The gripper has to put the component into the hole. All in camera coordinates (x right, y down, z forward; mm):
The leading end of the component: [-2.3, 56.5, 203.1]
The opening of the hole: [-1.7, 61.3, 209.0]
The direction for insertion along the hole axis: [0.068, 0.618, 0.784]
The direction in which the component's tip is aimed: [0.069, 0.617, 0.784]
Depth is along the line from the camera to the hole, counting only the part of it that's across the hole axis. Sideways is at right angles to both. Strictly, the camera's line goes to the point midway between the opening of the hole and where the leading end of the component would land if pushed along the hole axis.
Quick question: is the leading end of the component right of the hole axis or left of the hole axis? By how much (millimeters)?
0 mm
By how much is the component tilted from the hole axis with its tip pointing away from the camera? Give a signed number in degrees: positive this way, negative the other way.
0.0
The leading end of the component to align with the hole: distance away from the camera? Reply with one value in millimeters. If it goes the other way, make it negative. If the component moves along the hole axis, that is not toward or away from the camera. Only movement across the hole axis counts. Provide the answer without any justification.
0
